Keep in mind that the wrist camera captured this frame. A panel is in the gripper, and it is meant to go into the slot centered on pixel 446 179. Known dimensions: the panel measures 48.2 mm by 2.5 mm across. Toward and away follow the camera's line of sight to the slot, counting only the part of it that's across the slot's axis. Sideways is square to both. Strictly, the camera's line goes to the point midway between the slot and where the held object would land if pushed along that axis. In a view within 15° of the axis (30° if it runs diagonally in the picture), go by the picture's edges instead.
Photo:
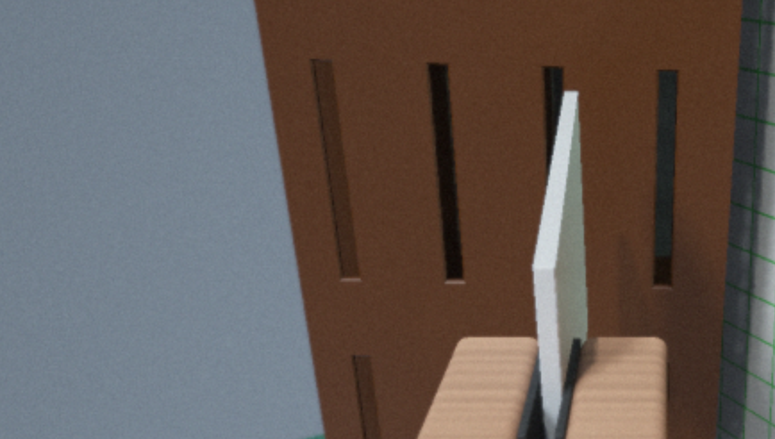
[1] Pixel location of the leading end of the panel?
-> (576, 212)

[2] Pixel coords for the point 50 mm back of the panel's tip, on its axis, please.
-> (567, 314)

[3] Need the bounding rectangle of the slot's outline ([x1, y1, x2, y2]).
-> [427, 64, 463, 282]

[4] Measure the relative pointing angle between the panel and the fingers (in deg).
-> 3°

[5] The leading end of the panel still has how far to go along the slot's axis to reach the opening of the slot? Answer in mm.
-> 25.9 mm

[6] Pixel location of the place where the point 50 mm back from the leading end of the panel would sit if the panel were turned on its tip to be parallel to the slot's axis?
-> (552, 311)

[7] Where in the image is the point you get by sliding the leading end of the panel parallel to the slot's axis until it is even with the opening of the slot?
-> (585, 176)

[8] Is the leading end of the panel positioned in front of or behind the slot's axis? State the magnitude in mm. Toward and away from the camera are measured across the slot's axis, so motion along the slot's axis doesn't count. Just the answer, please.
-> in front, 15.4 mm

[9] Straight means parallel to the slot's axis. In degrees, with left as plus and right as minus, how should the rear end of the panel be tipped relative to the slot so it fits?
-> +3°

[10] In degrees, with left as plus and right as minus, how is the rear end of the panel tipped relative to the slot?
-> -3°

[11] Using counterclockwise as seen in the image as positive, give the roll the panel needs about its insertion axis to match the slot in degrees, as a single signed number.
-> -2

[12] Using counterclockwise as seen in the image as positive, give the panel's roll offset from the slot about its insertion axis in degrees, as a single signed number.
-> 2
